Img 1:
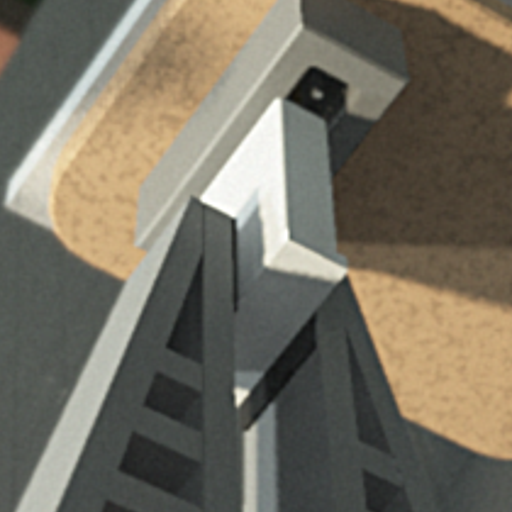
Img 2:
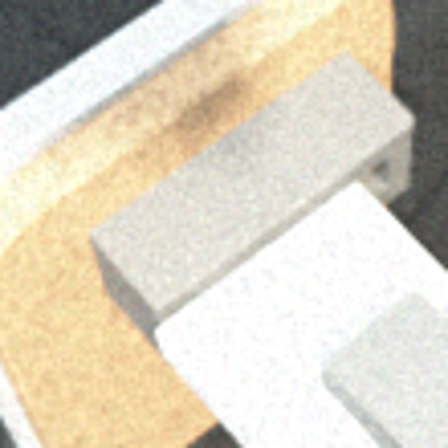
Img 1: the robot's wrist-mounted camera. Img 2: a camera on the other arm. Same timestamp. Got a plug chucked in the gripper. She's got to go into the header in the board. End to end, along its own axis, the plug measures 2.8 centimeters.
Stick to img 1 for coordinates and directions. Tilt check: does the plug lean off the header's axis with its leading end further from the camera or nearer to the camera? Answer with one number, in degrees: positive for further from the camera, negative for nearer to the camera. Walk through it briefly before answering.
If it were straight, the plug would be seen about 36° from end-on
It's seen about 36° from end-on
Its back end leans 36 - 36 = 0°
So: 0
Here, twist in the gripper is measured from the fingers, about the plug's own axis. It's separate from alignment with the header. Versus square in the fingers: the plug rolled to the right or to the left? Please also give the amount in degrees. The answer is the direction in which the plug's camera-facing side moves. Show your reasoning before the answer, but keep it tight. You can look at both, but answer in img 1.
Across its leading end, its midline runs from (212,182) to (261,206)
Square in the fingers, that would run from (212,182) to (261,206)
So it's rolled about 0°
So: 0°
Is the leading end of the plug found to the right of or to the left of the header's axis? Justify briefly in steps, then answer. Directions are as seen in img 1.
Leading end at (237,194), header at (269,167)
Gap along the axis ≈ 0.5 mm
Pushed straight in, it lands at (237,192)
Its miss has a component of 32.4 px to the left
Scale that way ≈ 8.56 px/mm
Offset = 32.4 / 8.56 = 3.8 mm
So: left
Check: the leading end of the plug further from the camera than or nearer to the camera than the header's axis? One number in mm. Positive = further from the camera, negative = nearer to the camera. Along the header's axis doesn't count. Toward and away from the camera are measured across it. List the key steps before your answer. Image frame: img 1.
Img 1: leading end at (237,194), header at (269,167)
Img 2: leading end at (259,267), header at (291,244)
Let g be the gap along the axis, d the offset away from img 1's camera, and s the offset to the right in img 1
s ≈ -3.8 mm
In img 1 it looks 3.0 mm out along the axis: 0.57 g + 0.82 d + 0.01 s = 3.0
In img 2 it looks -0.6 mm out along the axis: 0.92 g + 0.11 d + 0.37 s = -0.6
Solving: g = 0.5 mm, d = 3.4 mm
So: 3.4
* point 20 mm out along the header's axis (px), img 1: (272,276)
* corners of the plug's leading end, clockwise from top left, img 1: (278,94), (327,120), (198,288), (150,265)
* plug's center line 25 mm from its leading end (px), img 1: (237,337)
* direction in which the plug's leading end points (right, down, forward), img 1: [-0.03, -0.43, 0.90]
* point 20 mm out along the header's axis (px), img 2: (409,368)
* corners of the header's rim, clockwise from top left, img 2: (187,305), (389,155), (388,188), (193,333)
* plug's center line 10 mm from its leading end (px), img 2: (318,329)
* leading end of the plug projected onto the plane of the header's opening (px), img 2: (257,264)
